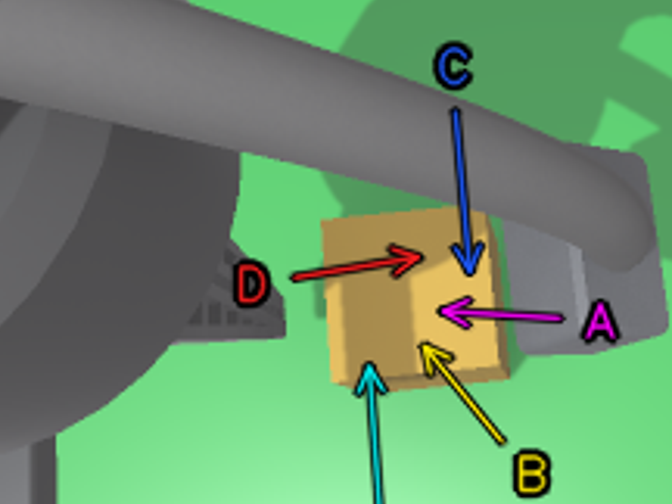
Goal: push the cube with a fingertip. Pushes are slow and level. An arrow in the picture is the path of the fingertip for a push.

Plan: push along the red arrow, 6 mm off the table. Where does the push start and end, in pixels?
From [294, 277] to [418, 257]

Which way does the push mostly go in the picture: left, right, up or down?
right

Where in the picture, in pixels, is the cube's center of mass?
[423, 305]

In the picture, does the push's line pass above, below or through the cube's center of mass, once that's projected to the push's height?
Above it

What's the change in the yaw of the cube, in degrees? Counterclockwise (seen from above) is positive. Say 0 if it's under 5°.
-21
